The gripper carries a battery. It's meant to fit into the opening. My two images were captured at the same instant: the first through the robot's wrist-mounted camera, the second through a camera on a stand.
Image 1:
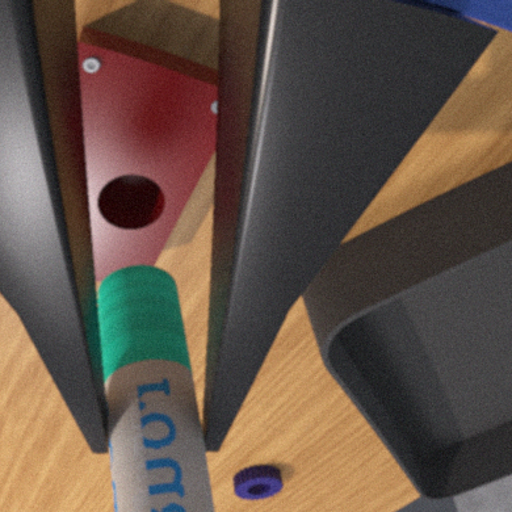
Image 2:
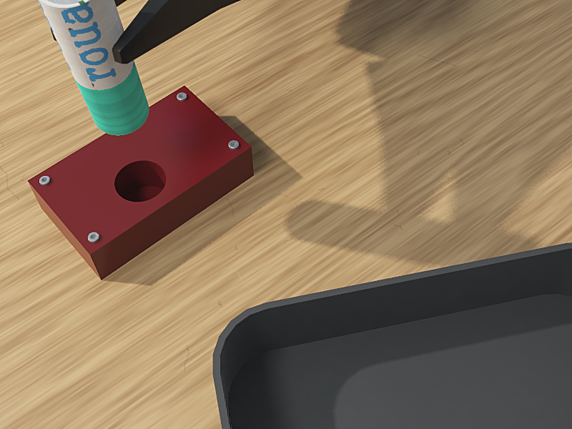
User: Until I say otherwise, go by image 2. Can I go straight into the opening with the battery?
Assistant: Not yet. Tilt the battery's tail end 3 degrees right and 8 degrees away from the camera, pivoting on its tip. Shift the battery 0.8 mm away from the camera. Then push it straight in.
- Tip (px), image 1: [137, 290]
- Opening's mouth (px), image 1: [131, 202]
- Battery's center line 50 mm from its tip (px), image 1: [159, 465]
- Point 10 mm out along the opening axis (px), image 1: [131, 219]
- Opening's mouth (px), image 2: [140, 180]
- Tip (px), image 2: [121, 111]
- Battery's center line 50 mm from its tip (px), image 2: [86, 24]
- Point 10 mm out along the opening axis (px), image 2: [136, 166]
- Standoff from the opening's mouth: 44.1 mm
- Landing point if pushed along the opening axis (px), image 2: [141, 182]
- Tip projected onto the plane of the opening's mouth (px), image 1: [133, 203]
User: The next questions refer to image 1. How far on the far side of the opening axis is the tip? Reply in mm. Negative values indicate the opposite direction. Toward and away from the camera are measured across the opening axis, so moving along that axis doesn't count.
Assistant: 0.3
